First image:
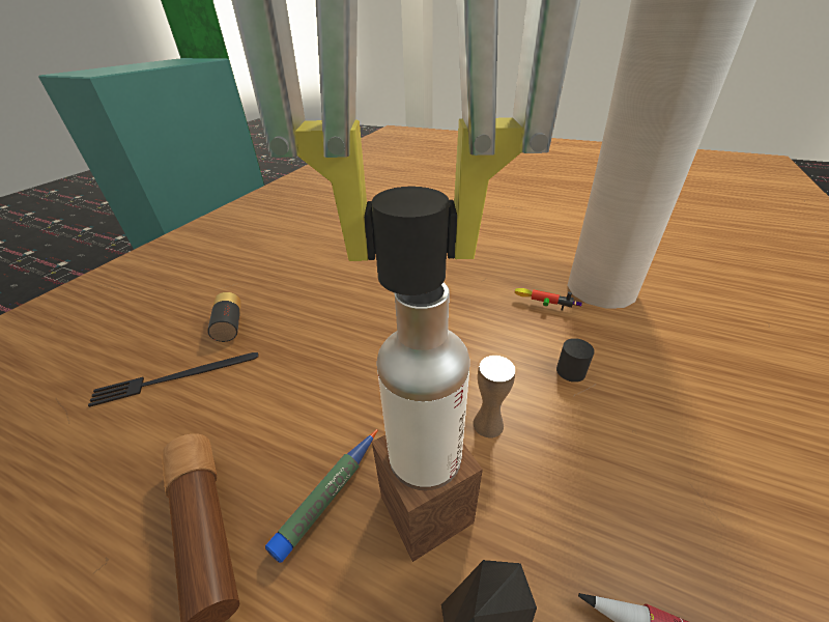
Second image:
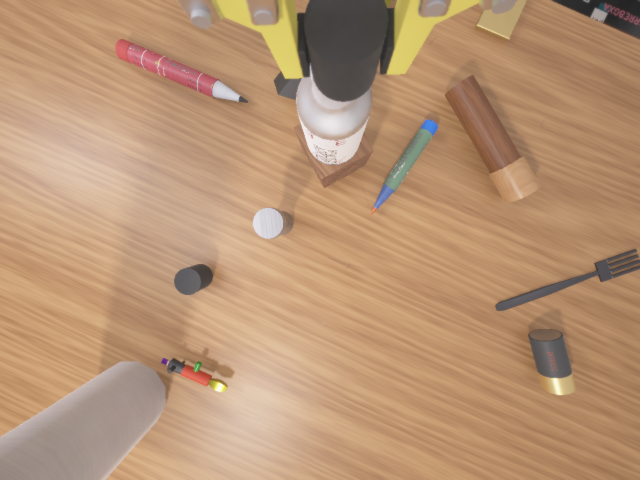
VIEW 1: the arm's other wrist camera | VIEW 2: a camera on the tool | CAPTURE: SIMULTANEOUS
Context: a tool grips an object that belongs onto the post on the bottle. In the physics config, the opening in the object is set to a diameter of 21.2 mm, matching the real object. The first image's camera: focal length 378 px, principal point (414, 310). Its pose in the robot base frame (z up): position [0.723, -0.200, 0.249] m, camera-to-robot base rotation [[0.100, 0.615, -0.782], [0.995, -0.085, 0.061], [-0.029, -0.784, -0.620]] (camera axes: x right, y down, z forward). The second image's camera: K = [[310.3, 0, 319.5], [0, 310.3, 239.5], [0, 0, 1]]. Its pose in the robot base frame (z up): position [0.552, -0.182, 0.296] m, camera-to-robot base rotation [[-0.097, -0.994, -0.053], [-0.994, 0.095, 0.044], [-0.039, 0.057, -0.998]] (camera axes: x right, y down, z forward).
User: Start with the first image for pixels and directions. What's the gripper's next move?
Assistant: Move the object 3.4 mm right and 3.7 mm to the near side. Then slide it straight on.
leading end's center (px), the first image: (411, 275)
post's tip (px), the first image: (421, 290)
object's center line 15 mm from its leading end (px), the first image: (411, 238)
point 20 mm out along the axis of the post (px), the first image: (420, 240)
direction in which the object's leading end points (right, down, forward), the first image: [0.01, 0.78, 0.62]
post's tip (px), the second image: (334, 64)
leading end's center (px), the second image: (343, 69)
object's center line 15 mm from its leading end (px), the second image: (344, 46)
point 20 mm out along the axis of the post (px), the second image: (335, 33)
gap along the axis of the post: 4.0 mm
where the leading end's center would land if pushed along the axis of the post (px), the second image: (343, 74)
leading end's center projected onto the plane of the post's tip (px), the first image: (412, 285)
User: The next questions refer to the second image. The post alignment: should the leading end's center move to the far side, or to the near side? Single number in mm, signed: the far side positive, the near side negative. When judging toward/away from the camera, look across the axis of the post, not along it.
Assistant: 3.5
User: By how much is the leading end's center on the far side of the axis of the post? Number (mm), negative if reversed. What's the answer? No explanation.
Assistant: -3.5
